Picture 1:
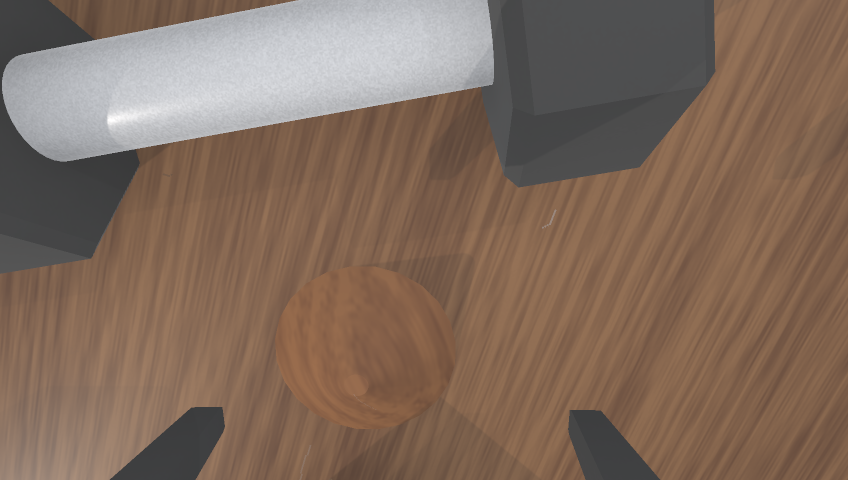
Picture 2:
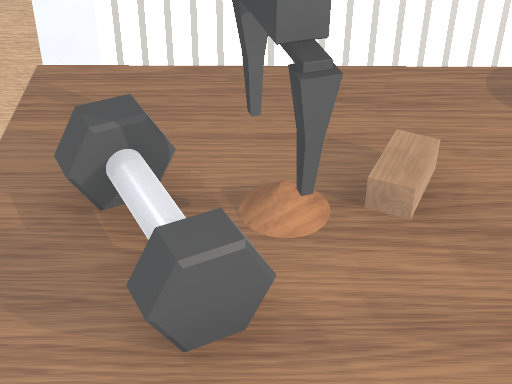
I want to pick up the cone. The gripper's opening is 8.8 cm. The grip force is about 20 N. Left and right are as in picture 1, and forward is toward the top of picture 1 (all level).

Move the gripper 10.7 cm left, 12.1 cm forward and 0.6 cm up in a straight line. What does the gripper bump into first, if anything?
The dumbbell
